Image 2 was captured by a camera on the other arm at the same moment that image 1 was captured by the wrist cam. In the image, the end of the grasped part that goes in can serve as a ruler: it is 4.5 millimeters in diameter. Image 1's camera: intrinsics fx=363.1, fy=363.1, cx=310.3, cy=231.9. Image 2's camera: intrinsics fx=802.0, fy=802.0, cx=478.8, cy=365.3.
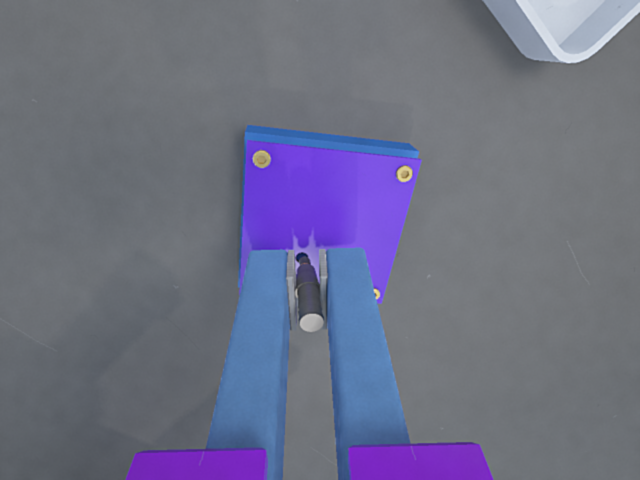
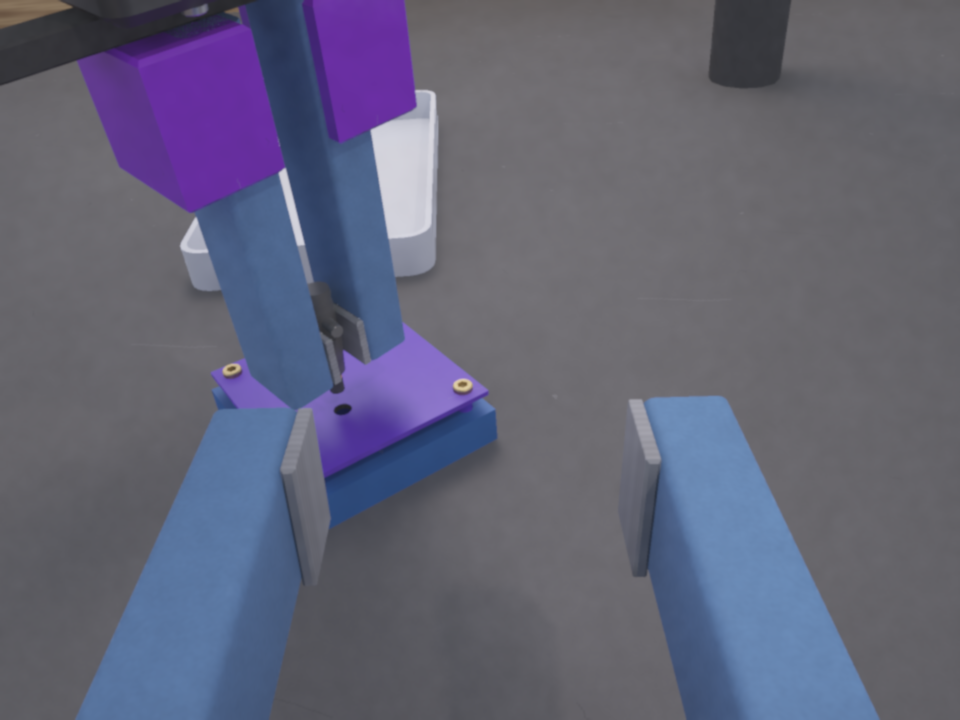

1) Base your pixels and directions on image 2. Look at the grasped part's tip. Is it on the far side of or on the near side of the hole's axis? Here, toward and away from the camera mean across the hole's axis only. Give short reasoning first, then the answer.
Image 2: tip at (337, 389), hole at (342, 409)
Image 1: tip at (304, 261), hole at (301, 257)
Let g be the gap along the axis, d the offset away from image 2's camera, and s the offset to the right in image 2
s ≈ -0.3 mm
In image 2 it looks 6.1 mm out along the axis: 0.79 g + 0.61 d = 6.1
In image 1 it looks 1.4 mm out along the axis: 0.54 g - 0.72 d + 0.45 s = 1.4
Solving: g = 5.9 mm, d = 2.3 mm
So: Far side
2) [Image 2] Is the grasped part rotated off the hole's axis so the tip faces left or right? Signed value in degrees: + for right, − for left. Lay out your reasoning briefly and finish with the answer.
Tip at (337, 389)
30 mm back along its center line: (318, 303)
If it were straight, that would be at (318, 303)
The difference has a component of 0.0 px right
At about 3.7 px/mm, that's 0.0 / 3.7 = 0.0 mm
Its tail end leans asin(0.0 / 30) = 0° that way
So: 0
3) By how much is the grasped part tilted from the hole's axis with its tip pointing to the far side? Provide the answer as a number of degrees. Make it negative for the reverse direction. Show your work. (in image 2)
If it were straight, the grasped part would be seen about 54° from end-on
It's seen about 54° from end-on
Its tail end leans 54 - 54 = 0°
So: 0
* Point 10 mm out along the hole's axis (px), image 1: (303, 271)
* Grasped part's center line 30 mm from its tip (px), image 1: (310, 312)
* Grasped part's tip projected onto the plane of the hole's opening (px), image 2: (340, 405)
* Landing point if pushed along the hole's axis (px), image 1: (303, 253)
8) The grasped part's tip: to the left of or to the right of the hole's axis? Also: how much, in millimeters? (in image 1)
Right, 1.0 mm
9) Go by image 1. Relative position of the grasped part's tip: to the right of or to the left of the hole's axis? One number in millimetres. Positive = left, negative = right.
-1.0
